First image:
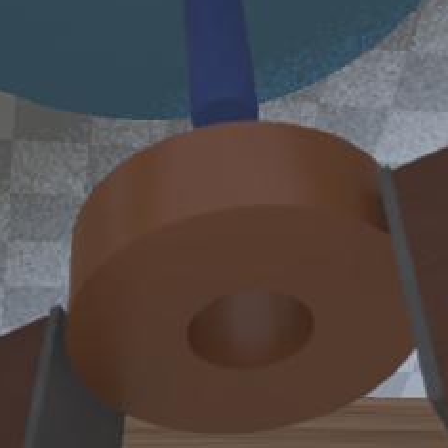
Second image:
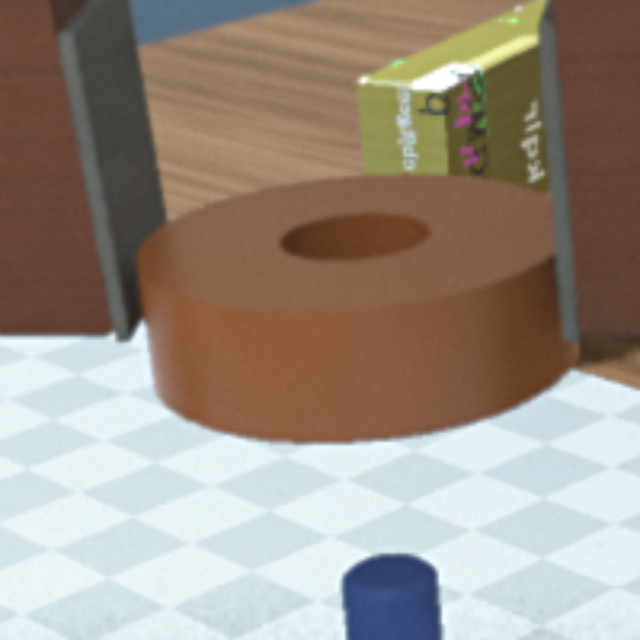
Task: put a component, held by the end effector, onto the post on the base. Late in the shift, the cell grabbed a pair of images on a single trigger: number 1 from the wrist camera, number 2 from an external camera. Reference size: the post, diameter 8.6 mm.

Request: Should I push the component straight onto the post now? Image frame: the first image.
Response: Yes. It's lined up and straight, so slide it straight on.
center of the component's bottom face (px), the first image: (240, 242)
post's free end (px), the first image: (225, 120)
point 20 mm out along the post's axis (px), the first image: (239, 247)
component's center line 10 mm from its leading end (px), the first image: (249, 321)
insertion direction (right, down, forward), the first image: [-0.11, -0.58, 0.81]
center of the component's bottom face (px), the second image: (366, 362)
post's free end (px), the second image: (388, 570)
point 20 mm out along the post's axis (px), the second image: (369, 356)
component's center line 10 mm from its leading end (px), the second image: (356, 249)
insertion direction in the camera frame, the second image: [0.06, 0.92, 0.38]
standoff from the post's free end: 19.5 mm
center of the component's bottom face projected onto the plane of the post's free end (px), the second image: (385, 570)
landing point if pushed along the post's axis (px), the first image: (227, 118)
